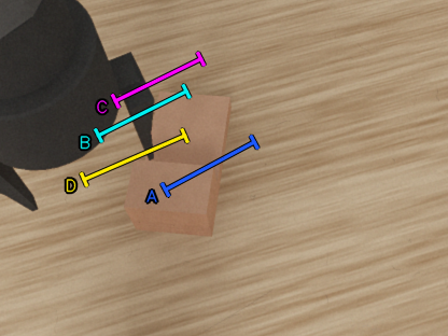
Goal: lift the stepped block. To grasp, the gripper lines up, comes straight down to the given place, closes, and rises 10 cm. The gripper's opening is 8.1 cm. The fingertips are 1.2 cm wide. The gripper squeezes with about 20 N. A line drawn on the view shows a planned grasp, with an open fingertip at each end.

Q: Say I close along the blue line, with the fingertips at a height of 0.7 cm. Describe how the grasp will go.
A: A finger hits the stepped block on the way in.
